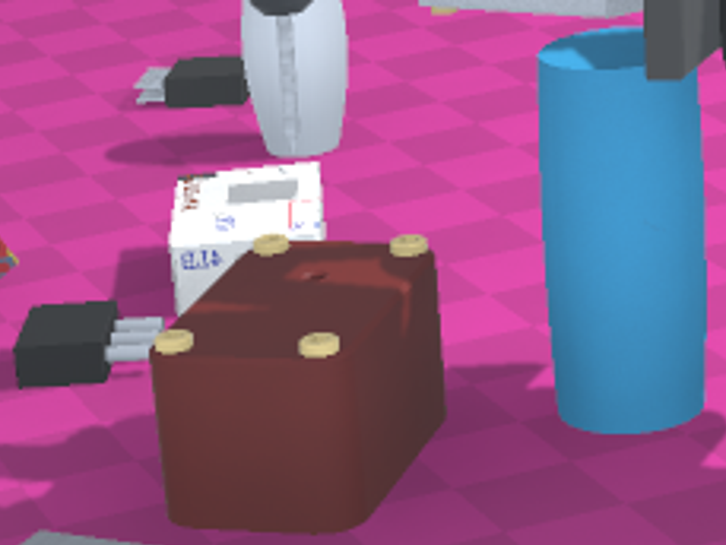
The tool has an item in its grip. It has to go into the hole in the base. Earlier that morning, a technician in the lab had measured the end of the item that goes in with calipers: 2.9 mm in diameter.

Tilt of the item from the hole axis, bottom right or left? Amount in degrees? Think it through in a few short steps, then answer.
Bottom at (293, 153)
20 mm back along its center line: (285, 43)
If it were straight, that would be at (283, 45)
The difference has a component of 2.2 px right
At about 5.62 px/mm, that's 2.2 / 5.62 = 0.4 mm
Its tail end leans asin(0.4 / 20) = 1° that way, so its bottom points left
Answer: 1° left

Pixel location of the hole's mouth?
(314, 275)

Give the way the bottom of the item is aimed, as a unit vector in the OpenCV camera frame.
[0.11, 0.91, 0.40]

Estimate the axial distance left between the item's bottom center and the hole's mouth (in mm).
23.4

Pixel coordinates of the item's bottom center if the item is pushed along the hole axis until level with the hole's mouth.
(304, 275)
